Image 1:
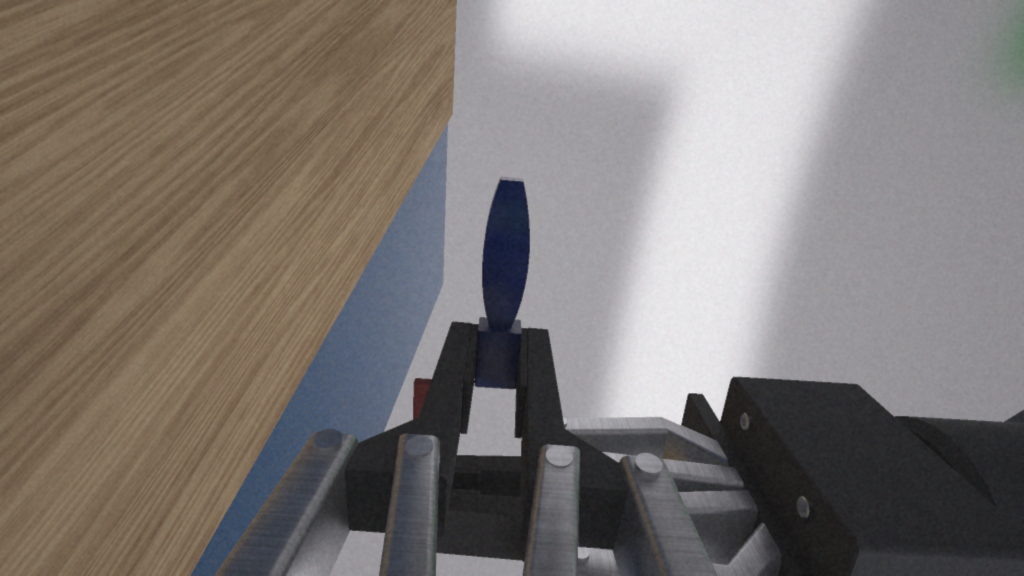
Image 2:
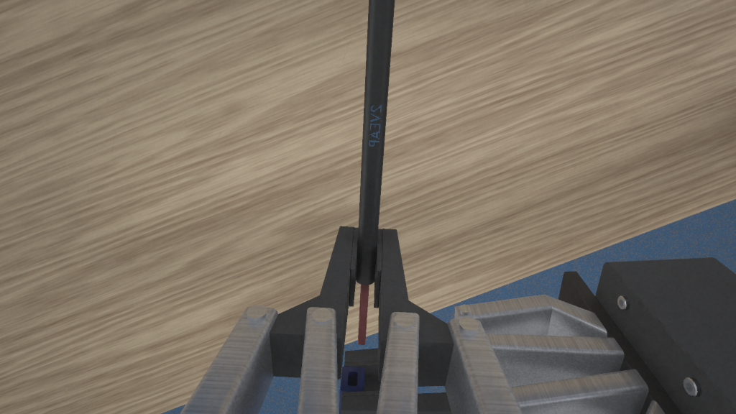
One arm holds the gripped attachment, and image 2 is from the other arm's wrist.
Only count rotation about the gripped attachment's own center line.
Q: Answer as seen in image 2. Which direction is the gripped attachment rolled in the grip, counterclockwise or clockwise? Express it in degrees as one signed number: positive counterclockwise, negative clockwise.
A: -2
